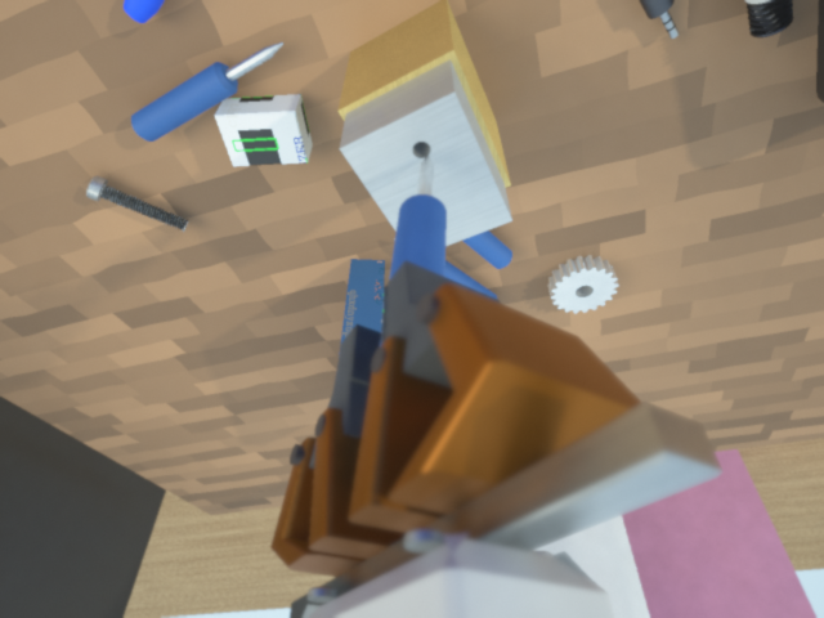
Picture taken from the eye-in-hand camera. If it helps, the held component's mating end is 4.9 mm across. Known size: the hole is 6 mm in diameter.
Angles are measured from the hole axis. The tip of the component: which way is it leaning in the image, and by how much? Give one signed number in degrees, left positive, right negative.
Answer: -4°
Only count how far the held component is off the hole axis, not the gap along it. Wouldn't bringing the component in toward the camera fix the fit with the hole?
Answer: Yes
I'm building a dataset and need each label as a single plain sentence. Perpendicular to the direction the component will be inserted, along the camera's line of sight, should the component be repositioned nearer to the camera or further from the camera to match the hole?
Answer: It should be repositioned nearer to the camera.
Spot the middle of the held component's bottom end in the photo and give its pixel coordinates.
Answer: [428, 155]
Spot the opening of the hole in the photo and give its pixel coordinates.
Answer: [421, 149]
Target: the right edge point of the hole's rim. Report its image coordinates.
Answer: [430, 149]
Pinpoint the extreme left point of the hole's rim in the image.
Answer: [412, 150]
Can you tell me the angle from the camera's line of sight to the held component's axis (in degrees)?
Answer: 31°
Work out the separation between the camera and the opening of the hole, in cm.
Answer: 16.6 cm
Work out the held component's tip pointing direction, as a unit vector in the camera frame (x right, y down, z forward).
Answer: [0.07, -0.75, 0.66]
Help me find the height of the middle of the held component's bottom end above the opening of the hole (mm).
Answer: 1.5 mm
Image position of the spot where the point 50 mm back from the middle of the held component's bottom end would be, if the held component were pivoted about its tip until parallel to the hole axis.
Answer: [432, 261]
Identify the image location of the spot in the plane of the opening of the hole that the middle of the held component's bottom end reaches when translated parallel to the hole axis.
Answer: [428, 153]
